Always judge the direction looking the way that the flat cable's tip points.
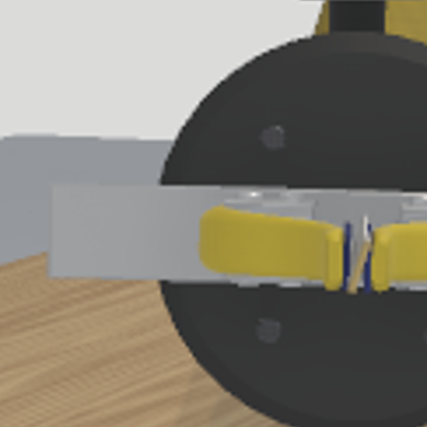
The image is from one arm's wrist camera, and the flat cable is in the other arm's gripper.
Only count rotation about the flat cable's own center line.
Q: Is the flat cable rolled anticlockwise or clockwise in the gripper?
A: anticlockwise

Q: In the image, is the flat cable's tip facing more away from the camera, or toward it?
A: toward
